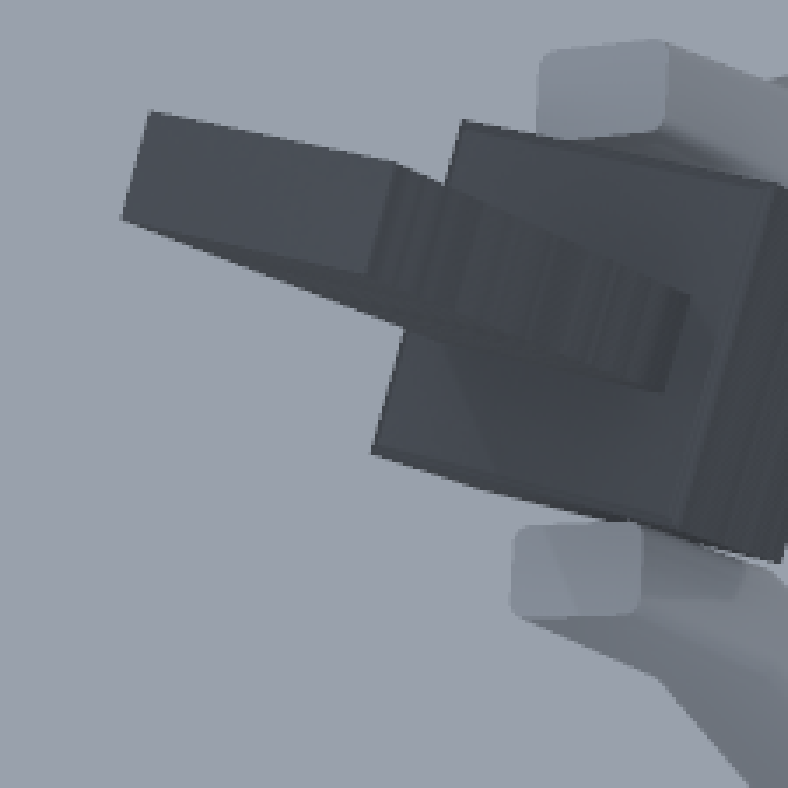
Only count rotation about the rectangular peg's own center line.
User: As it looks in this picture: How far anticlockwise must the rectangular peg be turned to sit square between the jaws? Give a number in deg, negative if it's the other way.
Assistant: 14.6
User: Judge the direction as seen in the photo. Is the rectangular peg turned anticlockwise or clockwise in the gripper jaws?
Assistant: Clockwise
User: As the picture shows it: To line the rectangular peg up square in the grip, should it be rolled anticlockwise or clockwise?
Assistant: Anticlockwise
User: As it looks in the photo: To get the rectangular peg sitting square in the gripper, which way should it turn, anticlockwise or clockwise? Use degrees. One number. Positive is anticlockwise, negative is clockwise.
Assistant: 14.6
